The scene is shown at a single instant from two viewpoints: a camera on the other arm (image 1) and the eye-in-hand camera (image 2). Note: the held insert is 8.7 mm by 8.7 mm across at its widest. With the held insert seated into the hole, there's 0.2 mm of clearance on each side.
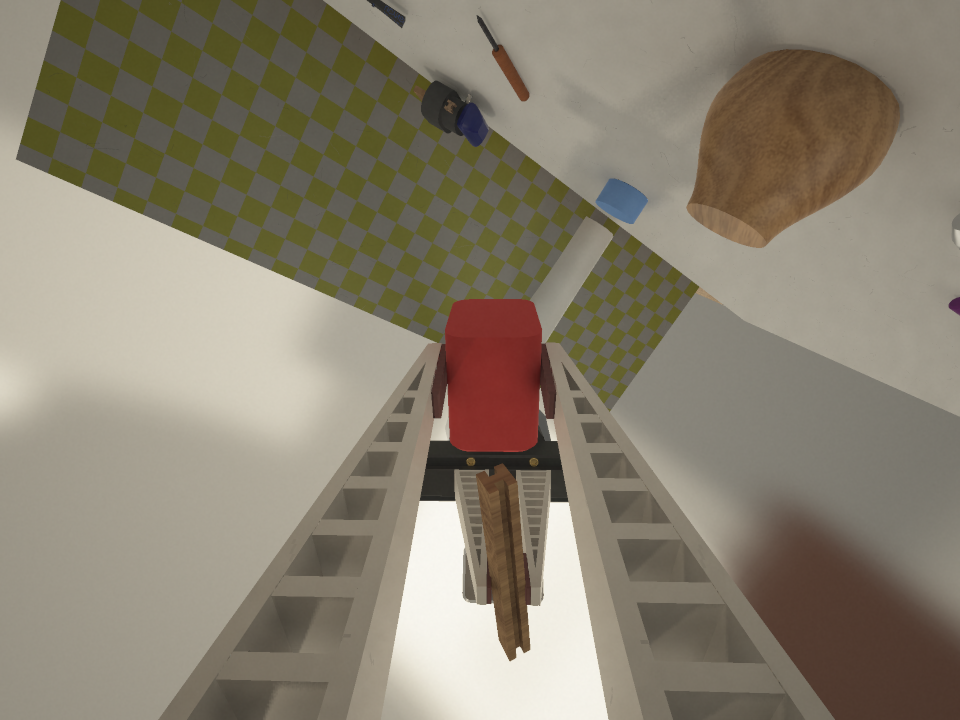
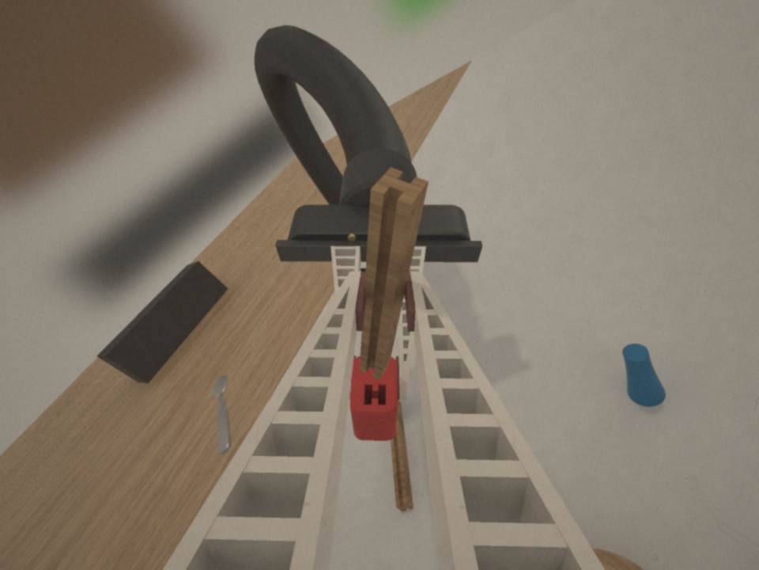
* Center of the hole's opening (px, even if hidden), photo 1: [495, 409]
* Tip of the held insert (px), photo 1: [496, 478]
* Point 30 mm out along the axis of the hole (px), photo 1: [495, 501]
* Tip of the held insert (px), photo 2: [374, 366]
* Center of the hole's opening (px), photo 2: [375, 394]
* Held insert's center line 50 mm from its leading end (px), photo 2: [385, 287]
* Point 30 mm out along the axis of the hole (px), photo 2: [373, 354]
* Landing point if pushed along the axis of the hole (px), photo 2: [375, 393]
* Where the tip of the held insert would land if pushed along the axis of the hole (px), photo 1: [496, 410]
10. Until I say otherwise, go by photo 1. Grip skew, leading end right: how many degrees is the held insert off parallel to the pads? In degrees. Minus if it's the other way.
-5
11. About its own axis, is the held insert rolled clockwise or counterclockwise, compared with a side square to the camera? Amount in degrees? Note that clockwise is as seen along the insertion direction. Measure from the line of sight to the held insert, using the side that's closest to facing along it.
Clockwise, 23°
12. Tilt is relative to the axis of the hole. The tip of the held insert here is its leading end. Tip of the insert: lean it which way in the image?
Right
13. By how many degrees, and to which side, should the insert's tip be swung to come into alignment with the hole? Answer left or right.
5 degrees, right
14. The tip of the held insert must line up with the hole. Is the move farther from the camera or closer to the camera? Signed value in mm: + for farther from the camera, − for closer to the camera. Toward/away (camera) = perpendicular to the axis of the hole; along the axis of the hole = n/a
0.3
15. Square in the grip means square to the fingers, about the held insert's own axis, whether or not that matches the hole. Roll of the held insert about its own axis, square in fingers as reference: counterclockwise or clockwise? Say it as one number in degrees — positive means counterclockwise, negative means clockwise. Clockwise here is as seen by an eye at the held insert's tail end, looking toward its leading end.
-27
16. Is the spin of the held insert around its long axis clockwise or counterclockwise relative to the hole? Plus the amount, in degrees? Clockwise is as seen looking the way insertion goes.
Clockwise, 27°
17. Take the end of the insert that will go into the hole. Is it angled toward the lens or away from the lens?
Toward the lens
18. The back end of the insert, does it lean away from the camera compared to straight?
Yes
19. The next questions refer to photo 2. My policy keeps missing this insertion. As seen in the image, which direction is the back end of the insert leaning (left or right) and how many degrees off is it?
Right, 4 degrees
